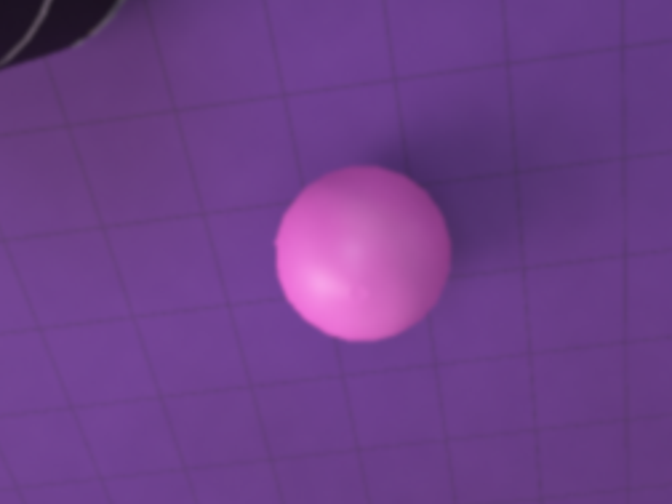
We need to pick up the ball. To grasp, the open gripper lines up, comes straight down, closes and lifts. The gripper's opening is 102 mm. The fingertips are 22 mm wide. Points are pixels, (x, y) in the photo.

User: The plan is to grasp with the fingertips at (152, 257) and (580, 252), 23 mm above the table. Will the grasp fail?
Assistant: No.
